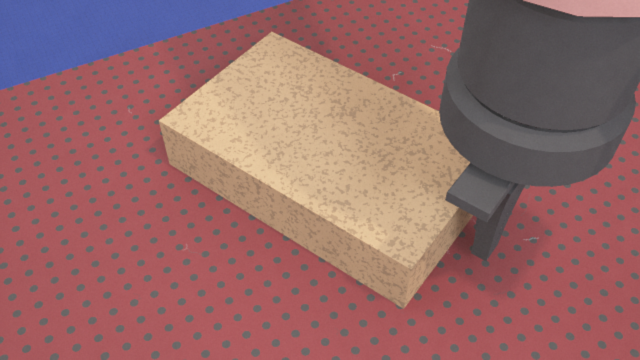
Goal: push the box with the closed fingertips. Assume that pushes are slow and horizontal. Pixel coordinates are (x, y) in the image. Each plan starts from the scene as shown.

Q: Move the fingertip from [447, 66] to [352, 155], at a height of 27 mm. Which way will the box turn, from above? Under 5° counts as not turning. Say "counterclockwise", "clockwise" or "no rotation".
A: clockwise

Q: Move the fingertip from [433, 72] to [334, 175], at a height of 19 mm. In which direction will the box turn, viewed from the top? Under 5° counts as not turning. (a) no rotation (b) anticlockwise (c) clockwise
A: c

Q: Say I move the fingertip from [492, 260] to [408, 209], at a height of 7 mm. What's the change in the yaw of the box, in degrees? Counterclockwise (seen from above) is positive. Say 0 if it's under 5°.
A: 0
